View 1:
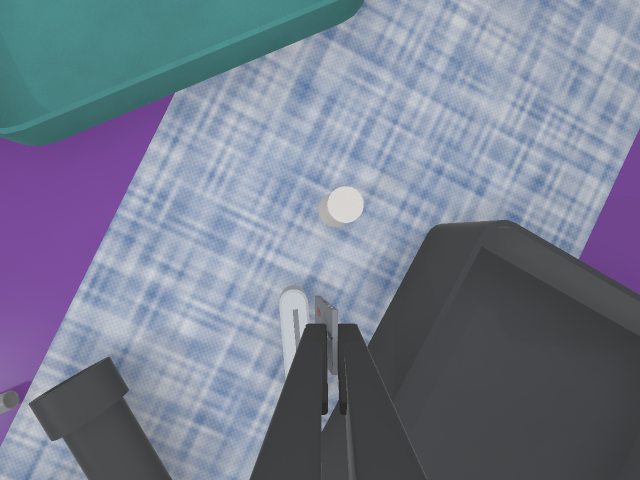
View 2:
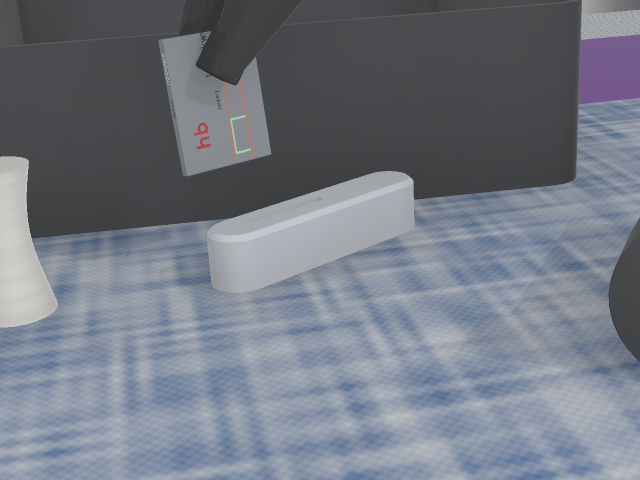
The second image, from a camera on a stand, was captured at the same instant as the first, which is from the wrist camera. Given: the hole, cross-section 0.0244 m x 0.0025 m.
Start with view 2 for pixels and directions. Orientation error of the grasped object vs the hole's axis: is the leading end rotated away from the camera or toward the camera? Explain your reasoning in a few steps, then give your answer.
If it were straight, the grasped object would be seen about 74° from end-on
It's seen about 81° from end-on
Its tail end leans 81 - 74 = 7° away from the camera, so its leading end points toward the camera
So: Toward
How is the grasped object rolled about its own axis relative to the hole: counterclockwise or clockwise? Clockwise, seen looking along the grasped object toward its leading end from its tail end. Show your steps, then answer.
Across its leading end, its midline runs from (185, 176) to (269, 154)
Matched to the hole, that would run from (187, 176) to (266, 154)
So it's rolled about 5° clockwise
So: Clockwise
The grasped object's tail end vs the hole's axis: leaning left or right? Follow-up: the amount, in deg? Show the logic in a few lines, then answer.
Leading end at (228, 165)
30 mm back along its center line: (206, 40)
If it were straight, that would be at (216, 40)
The difference has a component of 10.2 px left
At about 4.3 px/mm, that's 10.2 / 4.3 = 2.4 mm
Its tail end leans asin(2.4 / 30) = 5° that way, so its leading end points right
So: 5° left
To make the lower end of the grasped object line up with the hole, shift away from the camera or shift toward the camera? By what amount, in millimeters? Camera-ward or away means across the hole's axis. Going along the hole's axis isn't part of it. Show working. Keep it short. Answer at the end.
View 2: leading end at (228, 165), hole at (283, 210)
View 1: leading end at (317, 321), hole at (297, 333)
Let g be the gap along the axis, d the offset away from view 2's camera, and s the offset to the right in view 2
s ≈ -12.5 mm
In view 2 it looks 11.9 mm out along the axis: 0.95 g + 0.32 d + 0.01 s = 11.9
In view 1 it looks 9.5 mm across the axis (right is positive): 0.82 d - 0.58 s = 9.5
Solving: g = 11.7 mm, d = 2.7 mm
So: 2.7 mm toward
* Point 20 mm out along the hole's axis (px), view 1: (298, 347)
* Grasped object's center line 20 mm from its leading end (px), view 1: (327, 333)
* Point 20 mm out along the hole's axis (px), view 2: (277, 130)
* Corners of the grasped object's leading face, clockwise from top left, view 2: (183, 176), (266, 154), (271, 154), (187, 176)
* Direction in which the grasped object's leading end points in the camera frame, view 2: [0.14, 0.96, 0.25]
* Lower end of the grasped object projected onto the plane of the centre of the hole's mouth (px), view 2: (232, 210)
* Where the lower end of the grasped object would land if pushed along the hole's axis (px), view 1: (315, 315)
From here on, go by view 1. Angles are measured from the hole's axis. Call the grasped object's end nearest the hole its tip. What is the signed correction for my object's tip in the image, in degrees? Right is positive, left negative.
7°
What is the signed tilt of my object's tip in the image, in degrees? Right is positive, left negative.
-7°
